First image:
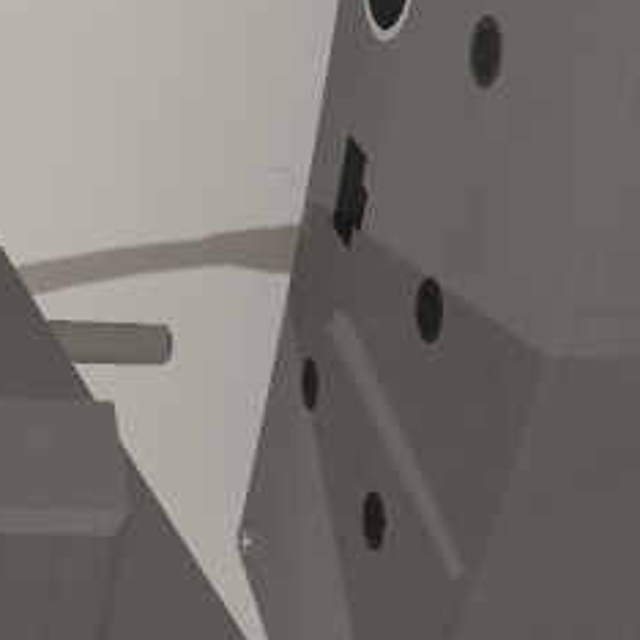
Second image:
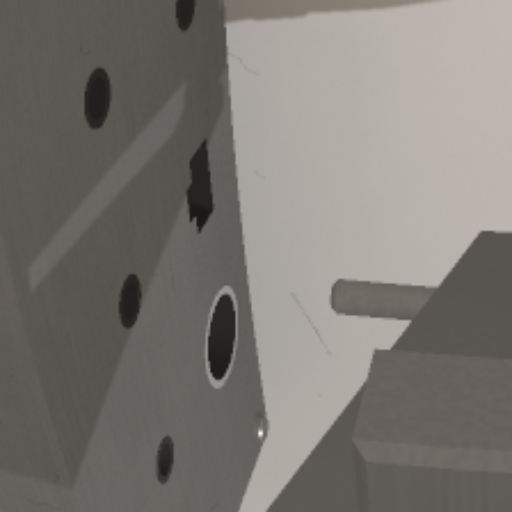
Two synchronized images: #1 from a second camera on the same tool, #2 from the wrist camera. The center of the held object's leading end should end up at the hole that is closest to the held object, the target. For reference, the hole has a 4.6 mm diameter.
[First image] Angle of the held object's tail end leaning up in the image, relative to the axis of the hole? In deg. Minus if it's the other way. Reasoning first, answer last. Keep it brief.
Tip at (169, 345)
10 mm back along its center line: (64, 341)
If it were straight, that would be at (64, 343)
The difference has a component of 1.9 px up in the image
At about 10.56 px/mm, that's 1.9 / 10.56 = 0.2 mm
Its tail end leans asin(0.2 / 10) = 1° that way, so its tip points down in the image
Answer: 1
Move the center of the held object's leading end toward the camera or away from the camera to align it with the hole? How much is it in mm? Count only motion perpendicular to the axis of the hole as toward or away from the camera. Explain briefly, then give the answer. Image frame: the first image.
The first image: tip at (169, 345), hole at (429, 310)
The second image: tip at (333, 296), hole at (130, 301)
Let g be the gap along the axis, d the offset away from the first image's camera, and s the offset downward in the first image
s ≈ 3.2 mm
In the first image it looks 24.4 mm out along the axis: 0.92 g + 0.4 d - 0.01 s = 24.4
In the second image it looks -3.8 mm across the axis (down is positive): -0.95 d - 0.31 s = -3.8
Solving: g = 25.3 mm, d = 3.0 mm
Answer: Toward, 3.0 mm
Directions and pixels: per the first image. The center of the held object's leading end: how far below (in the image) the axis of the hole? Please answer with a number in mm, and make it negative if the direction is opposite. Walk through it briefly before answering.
Tip at (169, 345), hole at (429, 310)
Gap along the axis ≈ 25.4 mm
Pushed straight in, it lands at (417, 342)
Its miss has a component of 32.2 px down in the image
Scale that way ≈ 10.04 px/mm
Offset = 32.2 / 10.04 = 3.2 mm
Answer: 3.2
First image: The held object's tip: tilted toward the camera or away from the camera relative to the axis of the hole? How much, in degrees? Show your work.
If it were straight, the held object would be seen about 78° from end-on
It's seen about 79° from end-on
Its tail end leans 79 - 78 = 1° away from the camera, so its tip points toward the camera
Answer: Toward, 1°
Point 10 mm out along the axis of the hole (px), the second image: (207, 313)
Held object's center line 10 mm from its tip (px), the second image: (420, 303)
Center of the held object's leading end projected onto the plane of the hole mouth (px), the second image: (127, 267)
